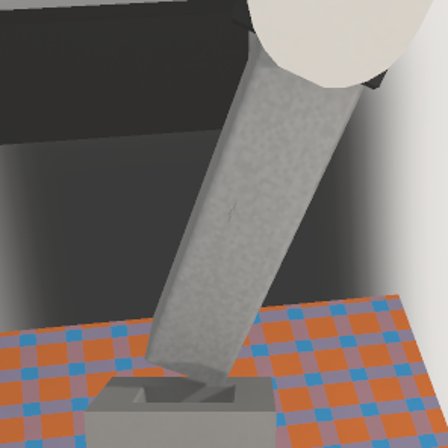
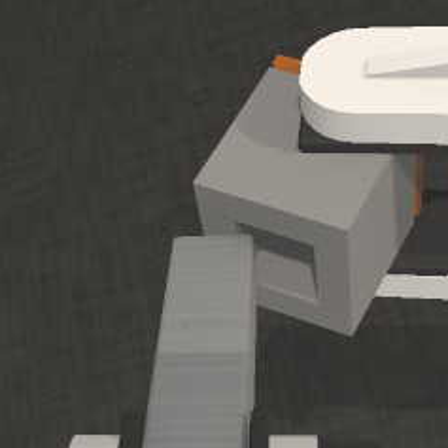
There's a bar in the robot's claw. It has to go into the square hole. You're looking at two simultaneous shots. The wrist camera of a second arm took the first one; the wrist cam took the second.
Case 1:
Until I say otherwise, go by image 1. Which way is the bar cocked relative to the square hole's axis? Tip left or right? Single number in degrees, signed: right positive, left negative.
-19.7

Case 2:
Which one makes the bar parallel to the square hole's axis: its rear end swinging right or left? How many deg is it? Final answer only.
19.7° left

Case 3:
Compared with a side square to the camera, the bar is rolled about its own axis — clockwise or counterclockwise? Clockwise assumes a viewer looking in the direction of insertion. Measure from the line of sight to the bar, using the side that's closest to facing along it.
Counterclockwise

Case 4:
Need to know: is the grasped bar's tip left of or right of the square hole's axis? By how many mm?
0.3 mm right

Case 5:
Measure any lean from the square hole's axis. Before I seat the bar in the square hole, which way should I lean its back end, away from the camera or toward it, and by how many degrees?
Away from the camera, by 29.3 degrees.

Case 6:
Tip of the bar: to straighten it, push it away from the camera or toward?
Toward

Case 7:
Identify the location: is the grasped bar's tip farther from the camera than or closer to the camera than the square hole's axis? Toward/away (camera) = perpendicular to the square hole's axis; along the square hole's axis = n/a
Farther

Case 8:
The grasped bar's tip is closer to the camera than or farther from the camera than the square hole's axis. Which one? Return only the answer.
Farther
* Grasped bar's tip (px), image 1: (188, 350)
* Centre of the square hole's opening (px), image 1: (186, 392)
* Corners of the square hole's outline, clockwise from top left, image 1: (145, 384), (232, 384), (231, 402), (135, 402)
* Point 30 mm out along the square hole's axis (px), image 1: (179, 108)
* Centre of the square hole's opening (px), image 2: (275, 263)
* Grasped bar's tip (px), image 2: (215, 271)
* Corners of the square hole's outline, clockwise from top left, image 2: (233, 222), (311, 246), (316, 302), (242, 278)
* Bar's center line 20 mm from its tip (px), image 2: (208, 358)
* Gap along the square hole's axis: 4.0 mm
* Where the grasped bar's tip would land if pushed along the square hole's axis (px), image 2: (229, 248)
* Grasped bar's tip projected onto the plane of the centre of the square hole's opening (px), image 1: (188, 382)
